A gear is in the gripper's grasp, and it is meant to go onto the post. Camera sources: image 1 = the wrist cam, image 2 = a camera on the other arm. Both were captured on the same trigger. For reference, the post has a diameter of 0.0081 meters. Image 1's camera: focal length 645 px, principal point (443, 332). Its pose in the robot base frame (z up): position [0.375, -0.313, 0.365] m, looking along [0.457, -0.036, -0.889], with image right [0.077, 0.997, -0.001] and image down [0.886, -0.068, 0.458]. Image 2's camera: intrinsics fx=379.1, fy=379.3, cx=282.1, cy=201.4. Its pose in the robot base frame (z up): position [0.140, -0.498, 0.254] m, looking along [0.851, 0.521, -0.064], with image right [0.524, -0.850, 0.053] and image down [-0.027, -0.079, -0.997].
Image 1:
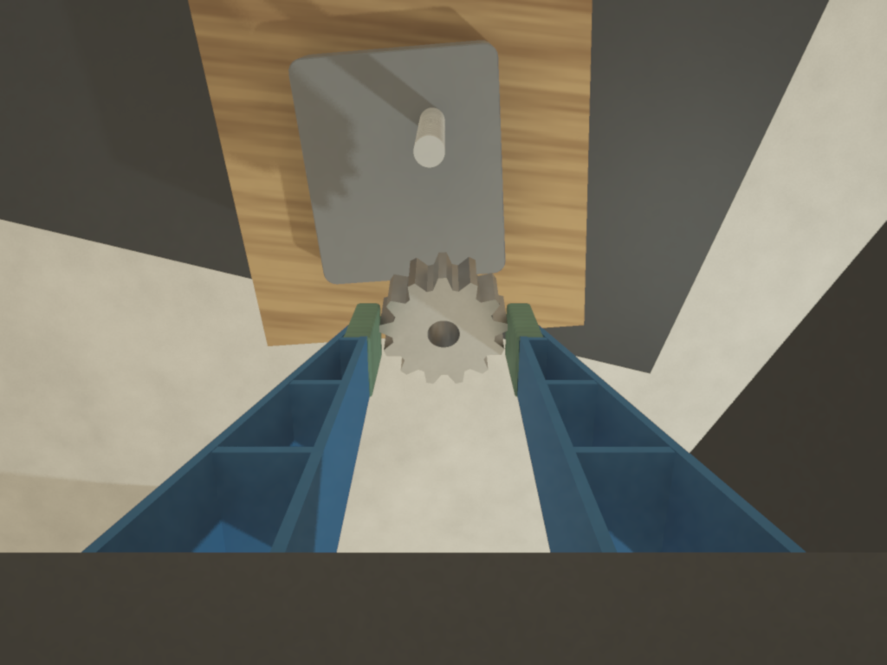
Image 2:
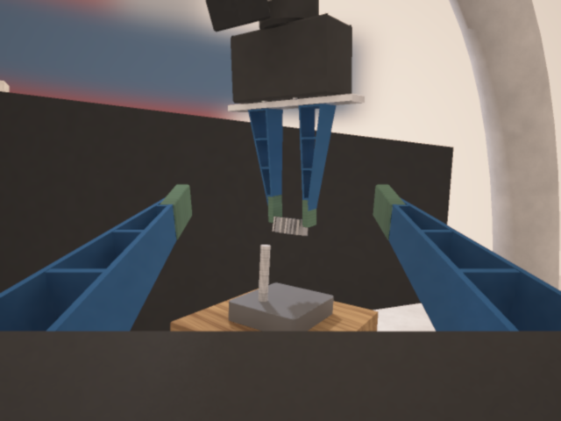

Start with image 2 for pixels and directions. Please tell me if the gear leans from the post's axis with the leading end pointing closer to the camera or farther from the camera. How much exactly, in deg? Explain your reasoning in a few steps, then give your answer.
If it were straight, the gear would be seen about 82° from end-on
It's seen about 87° from end-on
Its rear end leans 87 - 82 = 5° farther from the camera, so its leading end points closer to the camera
Final answer: 5° closer
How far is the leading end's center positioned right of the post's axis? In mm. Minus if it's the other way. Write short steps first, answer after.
Leading end at (289, 233), post at (265, 245)
Gap along the axis ≈ 6.6 mm
Pushed straight on, it lands at (289, 240)
Its miss has a component of 23.4 px right
Scale that way ≈ 1.1 px/mm
Offset = 23.4 / 1.1 = 21.3 mm
Final answer: 21.3
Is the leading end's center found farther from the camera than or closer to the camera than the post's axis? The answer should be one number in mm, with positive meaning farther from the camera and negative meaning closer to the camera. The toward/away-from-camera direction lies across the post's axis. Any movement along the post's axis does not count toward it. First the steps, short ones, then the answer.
Leading end at (289, 233), post at (265, 245)
Gap along the axis ≈ 6.6 mm
Pushed straight on, it lands at (289, 240)
Its miss has a component of 6.7 px farther from the camera
Scale that way ≈ 0.19 px/mm
Offset = 6.7 / 0.19 = 35.3 mm
Final answer: 35.3
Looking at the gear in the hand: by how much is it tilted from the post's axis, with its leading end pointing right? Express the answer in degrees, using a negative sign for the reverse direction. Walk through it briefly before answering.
Leading end at (289, 233)
10 mm back along its center line: (291, 222)
If it were straight, that would be at (290, 222)
The difference has a component of 0.8 px right
At about 1.05 px/mm, that's 0.8 / 1.05 = 0.8 mm
Its rear end leans asin(0.8 / 10) = 5° that way, so its leading end points left
Final answer: -5
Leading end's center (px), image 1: (443, 306)
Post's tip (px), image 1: (429, 151)
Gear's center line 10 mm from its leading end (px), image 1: (443, 326)
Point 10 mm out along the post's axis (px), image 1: (428, 160)
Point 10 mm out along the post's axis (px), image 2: (266, 234)
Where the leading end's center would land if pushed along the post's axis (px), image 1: (443, 296)
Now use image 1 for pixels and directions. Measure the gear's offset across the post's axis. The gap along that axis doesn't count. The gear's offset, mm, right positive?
5.2 mm
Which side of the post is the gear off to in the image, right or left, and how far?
Right, 5.2 mm
